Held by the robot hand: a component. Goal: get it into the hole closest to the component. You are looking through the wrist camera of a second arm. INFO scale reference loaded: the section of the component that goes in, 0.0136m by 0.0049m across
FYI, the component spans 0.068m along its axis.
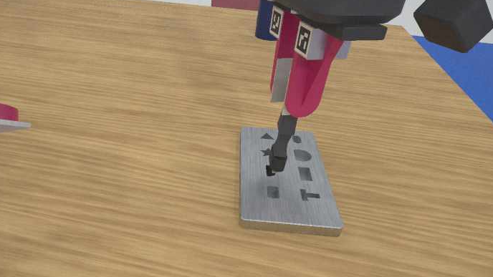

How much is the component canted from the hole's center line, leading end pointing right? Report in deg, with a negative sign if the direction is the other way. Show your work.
Leading end at (274, 169)
30 mm back along its center line: (283, 135)
If it were straight, that would be at (281, 135)
The difference has a component of 2.4 px right
At about 1.39 px/mm, that's 2.4 / 1.39 = 1.7 mm
Its back end leans asin(1.7 / 30) = 3° that way, so its leading end points left
So: -3
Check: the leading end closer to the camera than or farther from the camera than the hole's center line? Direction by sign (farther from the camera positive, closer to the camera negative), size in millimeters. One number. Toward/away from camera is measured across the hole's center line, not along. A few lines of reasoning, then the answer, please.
Leading end at (274, 169), hole at (270, 170)
Gap along the axis ≈ 6.1 mm
Pushed straight in, it lands at (273, 175)
Its miss has a component of 4.0 px closer to the camera
Scale that way ≈ 0.7 px/mm
Offset = 4.0 / 0.7 = 5.7 mm
So: -5.7
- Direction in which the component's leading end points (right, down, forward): [-0.11, 0.79, 0.60]
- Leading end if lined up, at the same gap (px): (271, 164)
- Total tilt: 4 degrees
